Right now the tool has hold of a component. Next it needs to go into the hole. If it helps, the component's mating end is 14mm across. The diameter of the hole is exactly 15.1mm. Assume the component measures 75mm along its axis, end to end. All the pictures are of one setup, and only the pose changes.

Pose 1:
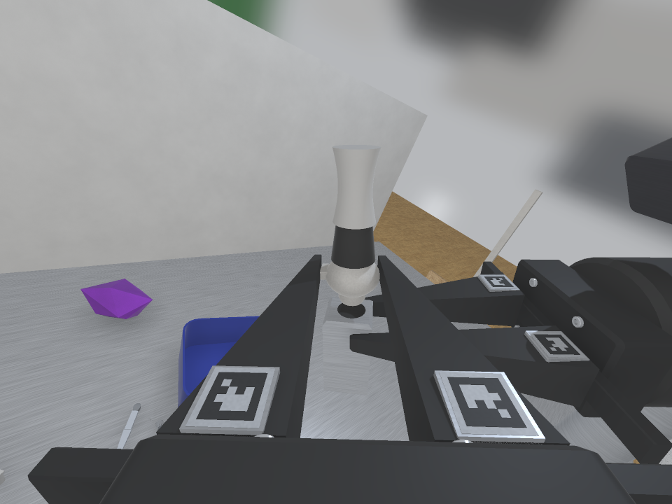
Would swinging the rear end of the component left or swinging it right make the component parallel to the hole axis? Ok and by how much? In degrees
0.0°

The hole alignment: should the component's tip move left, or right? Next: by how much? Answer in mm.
0.0 mm

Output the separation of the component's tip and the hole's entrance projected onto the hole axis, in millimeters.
6.5

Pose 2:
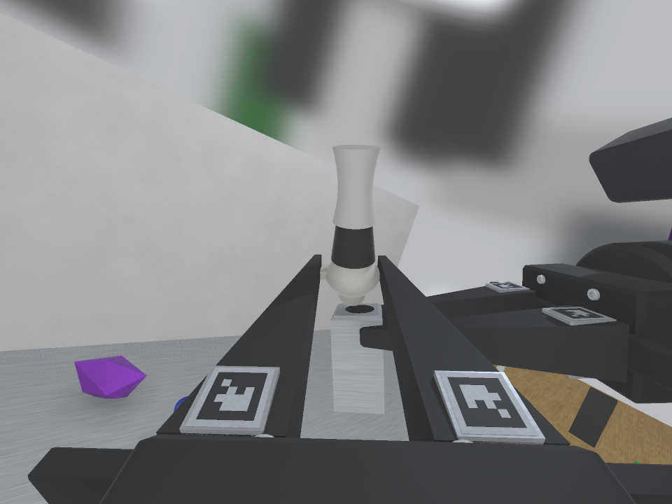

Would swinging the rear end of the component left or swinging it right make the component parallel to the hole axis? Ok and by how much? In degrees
3.4° left

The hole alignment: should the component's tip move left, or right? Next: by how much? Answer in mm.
4.0 mm right

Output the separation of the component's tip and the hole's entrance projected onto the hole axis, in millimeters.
4.8

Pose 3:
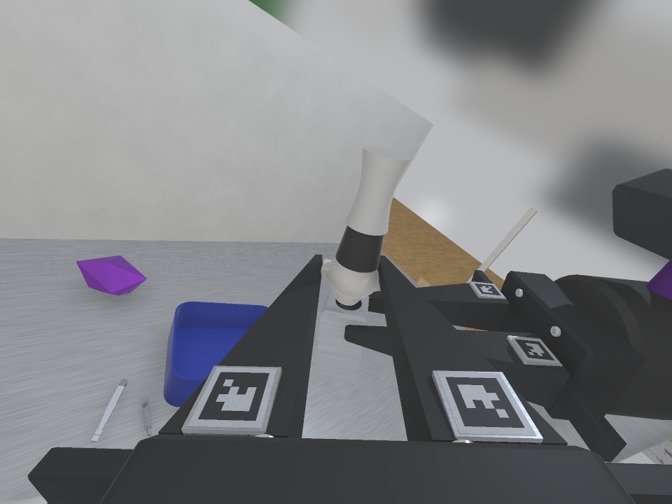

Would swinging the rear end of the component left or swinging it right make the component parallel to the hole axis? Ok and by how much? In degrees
6.1° left

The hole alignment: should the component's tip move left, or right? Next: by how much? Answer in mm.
1.5 mm right

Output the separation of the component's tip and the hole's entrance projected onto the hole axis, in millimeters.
8.0
